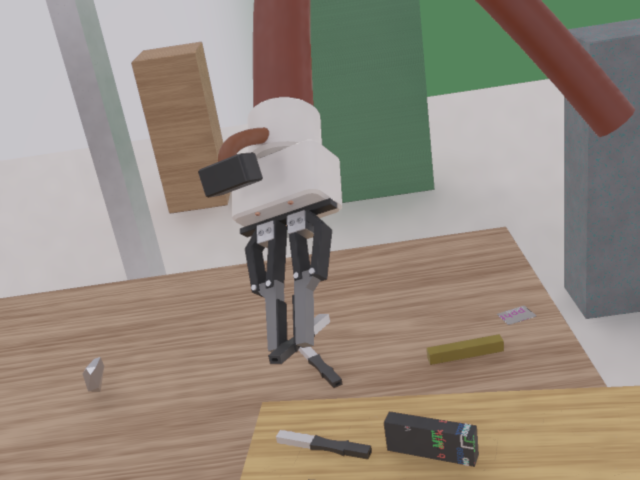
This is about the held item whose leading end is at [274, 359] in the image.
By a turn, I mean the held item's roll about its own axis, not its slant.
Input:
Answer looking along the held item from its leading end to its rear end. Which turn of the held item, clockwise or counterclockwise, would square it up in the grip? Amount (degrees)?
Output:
11° counterclockwise
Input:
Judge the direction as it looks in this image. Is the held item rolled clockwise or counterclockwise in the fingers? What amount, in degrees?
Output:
11° clockwise
